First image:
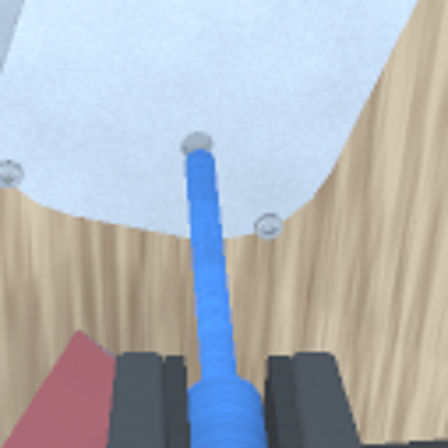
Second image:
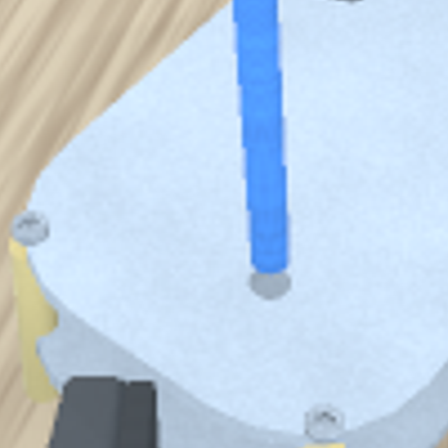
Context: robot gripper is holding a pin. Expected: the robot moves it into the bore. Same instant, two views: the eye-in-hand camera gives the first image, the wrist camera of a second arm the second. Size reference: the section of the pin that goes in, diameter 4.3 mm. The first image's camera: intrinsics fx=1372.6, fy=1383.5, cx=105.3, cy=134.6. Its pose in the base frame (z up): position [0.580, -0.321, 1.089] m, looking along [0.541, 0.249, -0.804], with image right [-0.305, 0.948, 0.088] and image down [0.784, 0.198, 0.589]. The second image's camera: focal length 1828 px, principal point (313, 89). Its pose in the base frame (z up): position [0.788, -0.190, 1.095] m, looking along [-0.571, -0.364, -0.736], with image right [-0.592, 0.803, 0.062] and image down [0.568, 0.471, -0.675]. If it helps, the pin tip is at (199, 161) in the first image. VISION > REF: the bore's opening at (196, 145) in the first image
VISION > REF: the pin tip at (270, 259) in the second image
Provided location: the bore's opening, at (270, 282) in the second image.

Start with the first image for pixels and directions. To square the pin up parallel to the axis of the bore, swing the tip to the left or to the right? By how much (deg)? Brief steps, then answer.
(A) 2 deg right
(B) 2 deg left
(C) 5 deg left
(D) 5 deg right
Tip at (199, 161)
50 mm back along its center line: (223, 426)
If it were straight, that would be at (262, 426)
The difference has a component of 37.3 px to the left
At about 8.71 px/mm, that's 37.3 / 8.71 = 4.3 mm
Its tail end leans asin(4.3 / 50) = 5° that way, so its tip points to the right
So: C
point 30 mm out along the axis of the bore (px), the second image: (283, 103)
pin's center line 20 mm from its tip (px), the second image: (263, 136)
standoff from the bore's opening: 4.1 mm
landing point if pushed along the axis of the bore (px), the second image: (268, 281)
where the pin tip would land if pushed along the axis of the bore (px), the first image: (195, 144)
